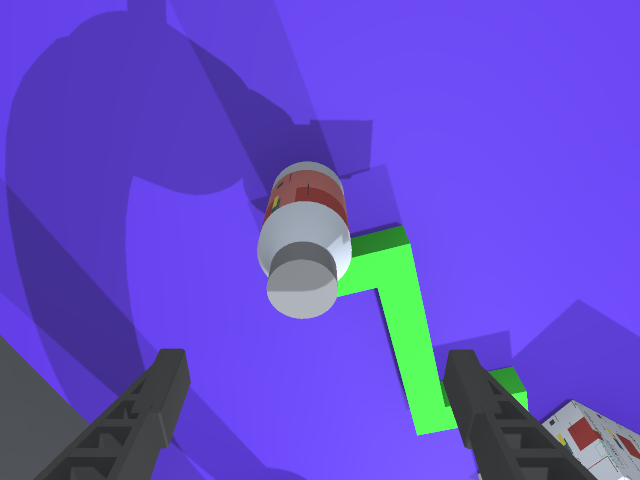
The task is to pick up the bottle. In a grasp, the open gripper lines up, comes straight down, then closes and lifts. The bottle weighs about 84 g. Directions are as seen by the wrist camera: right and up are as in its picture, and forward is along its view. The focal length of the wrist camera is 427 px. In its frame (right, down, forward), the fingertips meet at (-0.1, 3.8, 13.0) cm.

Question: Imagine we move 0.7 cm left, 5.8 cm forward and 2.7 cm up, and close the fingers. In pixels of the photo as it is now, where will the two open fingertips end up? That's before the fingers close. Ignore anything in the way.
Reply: (212, 266) and (389, 267)

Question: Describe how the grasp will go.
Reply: It's held firmly, and lifts cleanly.

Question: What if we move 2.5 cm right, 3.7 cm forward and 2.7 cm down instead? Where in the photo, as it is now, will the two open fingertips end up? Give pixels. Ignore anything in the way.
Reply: (281, 408) and (481, 408)

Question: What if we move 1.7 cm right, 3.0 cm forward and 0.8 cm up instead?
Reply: (259, 321) and (468, 322)

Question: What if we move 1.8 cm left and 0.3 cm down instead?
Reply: (128, 374) and (385, 374)

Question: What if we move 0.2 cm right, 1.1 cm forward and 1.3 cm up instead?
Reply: (204, 315) and (440, 316)
